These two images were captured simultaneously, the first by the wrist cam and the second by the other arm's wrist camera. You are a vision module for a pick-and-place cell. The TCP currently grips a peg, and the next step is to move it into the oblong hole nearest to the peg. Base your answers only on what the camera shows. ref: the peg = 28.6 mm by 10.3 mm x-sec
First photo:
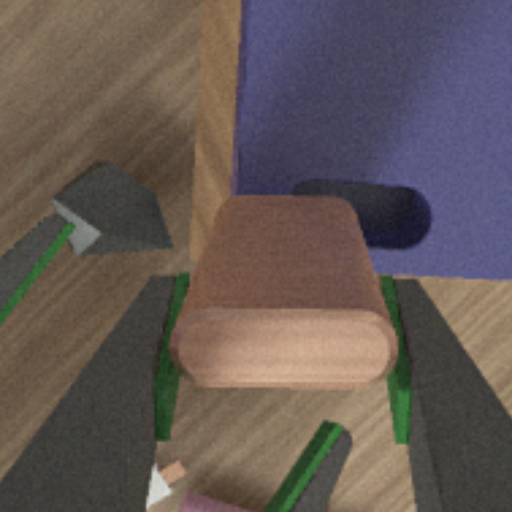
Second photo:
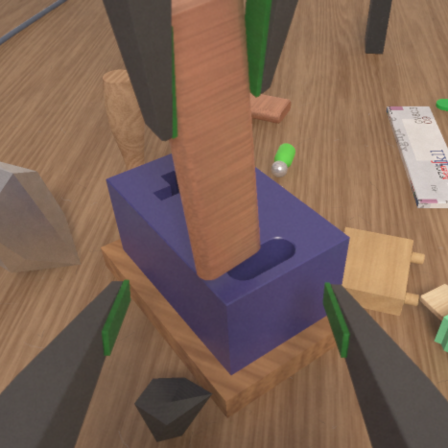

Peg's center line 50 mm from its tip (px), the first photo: (285, 271)
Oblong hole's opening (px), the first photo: (358, 215)
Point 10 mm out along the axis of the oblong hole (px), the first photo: (364, 223)
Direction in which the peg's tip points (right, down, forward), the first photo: [-0.04, -0.21, 0.98]
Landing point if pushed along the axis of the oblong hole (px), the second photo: (230, 275)
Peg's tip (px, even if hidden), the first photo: (286, 219)
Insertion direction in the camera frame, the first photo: [-0.11, -0.21, 0.97]
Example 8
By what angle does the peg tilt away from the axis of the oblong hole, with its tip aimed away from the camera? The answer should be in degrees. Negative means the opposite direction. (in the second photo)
2
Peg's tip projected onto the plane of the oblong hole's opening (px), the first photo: (283, 212)
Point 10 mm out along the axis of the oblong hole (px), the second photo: (261, 239)
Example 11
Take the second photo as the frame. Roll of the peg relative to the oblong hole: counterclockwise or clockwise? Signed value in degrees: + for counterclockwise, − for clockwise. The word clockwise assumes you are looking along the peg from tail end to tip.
3
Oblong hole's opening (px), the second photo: (261, 257)
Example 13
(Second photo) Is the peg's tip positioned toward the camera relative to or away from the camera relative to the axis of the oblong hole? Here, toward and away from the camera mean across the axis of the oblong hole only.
Toward
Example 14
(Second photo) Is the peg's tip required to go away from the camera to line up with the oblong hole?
Yes
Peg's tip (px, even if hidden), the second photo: (229, 260)
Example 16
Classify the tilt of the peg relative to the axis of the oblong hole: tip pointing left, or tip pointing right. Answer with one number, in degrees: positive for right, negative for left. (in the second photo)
3
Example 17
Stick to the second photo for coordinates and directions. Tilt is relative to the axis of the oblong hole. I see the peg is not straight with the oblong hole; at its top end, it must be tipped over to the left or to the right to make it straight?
It must be tipped to the right.
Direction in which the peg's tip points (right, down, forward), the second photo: [0.06, 0.67, 0.74]
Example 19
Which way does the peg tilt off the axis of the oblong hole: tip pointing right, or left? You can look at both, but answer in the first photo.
Right
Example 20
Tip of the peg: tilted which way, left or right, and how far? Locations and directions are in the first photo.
4° to the right
